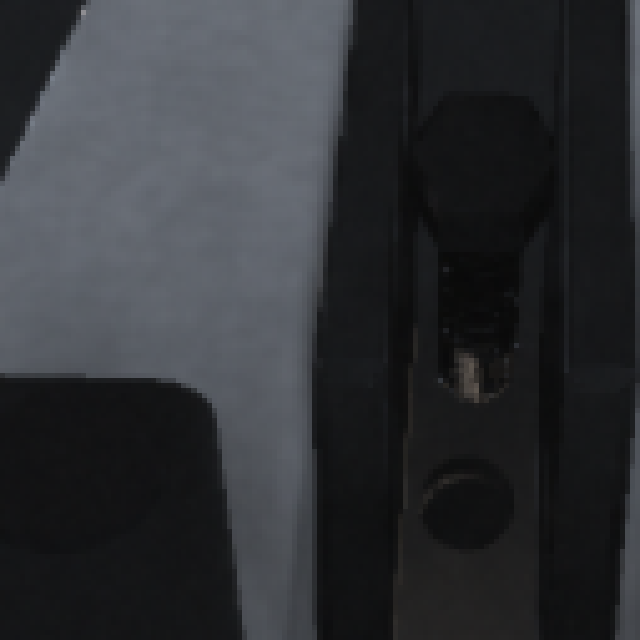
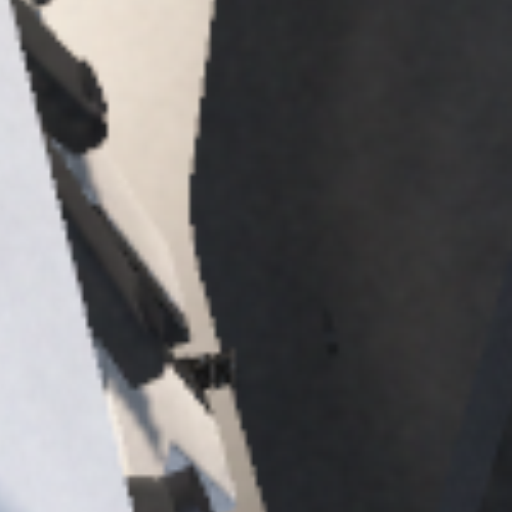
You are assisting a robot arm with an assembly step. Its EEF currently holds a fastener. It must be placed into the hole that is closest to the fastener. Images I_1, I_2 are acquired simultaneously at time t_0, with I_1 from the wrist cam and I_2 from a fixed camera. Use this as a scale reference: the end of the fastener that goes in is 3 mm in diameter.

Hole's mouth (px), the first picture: (467, 503)
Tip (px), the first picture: (476, 367)
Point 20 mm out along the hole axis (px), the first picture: (473, 334)
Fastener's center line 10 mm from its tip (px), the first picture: (480, 265)
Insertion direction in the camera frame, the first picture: [-0.05, 0.54, 0.84]
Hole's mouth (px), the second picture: (329, 333)
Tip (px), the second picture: (234, 367)
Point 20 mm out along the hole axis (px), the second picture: (76, 371)
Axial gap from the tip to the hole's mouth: 7.2 mm
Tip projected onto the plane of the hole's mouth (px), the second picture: (324, 354)
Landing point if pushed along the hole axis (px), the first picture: (474, 425)
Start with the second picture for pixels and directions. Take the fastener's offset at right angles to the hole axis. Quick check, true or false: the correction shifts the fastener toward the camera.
True
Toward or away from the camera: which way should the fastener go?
Toward the camera
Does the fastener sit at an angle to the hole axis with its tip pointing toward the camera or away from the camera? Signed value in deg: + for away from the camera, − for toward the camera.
-1
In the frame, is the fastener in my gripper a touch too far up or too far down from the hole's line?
down
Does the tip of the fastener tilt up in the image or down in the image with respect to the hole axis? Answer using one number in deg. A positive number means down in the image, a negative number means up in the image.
-1
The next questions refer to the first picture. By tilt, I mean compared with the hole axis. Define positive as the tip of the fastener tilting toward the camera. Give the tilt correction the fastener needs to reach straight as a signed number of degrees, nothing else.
-2
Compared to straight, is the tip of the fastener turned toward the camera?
Yes
